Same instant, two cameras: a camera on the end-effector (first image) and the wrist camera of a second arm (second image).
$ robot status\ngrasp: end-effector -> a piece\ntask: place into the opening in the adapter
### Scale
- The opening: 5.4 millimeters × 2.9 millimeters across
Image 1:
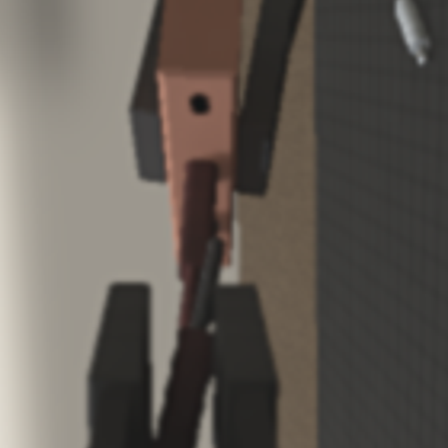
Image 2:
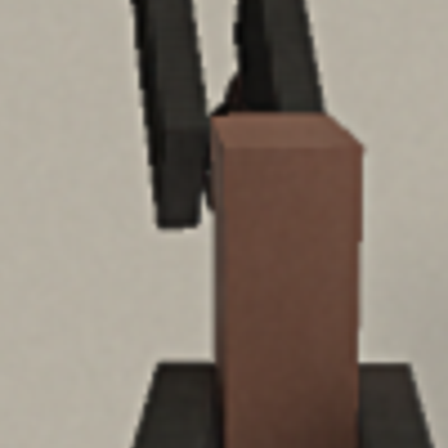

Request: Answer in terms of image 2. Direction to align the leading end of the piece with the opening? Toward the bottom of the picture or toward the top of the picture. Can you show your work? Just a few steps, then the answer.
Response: Tip at (215, 193), opening at (267, 189)
Gap along the axis ≈ 19.9 mm
Pushed straight in, it lands at (227, 234)
Its miss has a component of 44.5 px toward the bottom of the picture
Scale that way ≈ 10.68 px/mm
Offset = 44.5 / 10.68 = 4.2 mm
Answer: up
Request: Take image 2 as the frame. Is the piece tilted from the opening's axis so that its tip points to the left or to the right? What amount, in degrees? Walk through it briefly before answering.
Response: Tip at (215, 193)
50 mm back along its center line: (239, 103)
If it were straight, that would be at (194, 126)
The difference has a component of 44.5 px to the right
At about 7.06 px/mm, that's 44.5 / 7.06 = 6.3 mm
Its back end leans asin(6.3 / 50) = 7° that way, so its tip points to the left
Answer: 7° left
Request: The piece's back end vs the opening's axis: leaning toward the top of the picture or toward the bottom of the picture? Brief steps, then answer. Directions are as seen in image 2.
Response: Tip at (215, 193)
50 mm back along its center line: (239, 103)
If it were straight, that would be at (194, 126)
The difference has a component of 22.4 px toward the top of the picture
At about 7.12 px/mm, that's 22.4 / 7.12 = 3.1 mm
Its back end leans asin(3.1 / 50) = 4° that way, so its tip points toward the bottom of the picture
Answer: up
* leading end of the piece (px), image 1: (218, 245)
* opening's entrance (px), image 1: (199, 104)
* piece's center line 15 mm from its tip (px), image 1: (196, 345)
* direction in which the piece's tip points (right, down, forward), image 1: [0.21, -0.86, 0.47]
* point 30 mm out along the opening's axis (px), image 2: (242, 139)
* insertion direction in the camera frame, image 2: [0.06, 0.31, -0.95]
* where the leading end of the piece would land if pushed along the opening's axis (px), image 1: (225, 121)
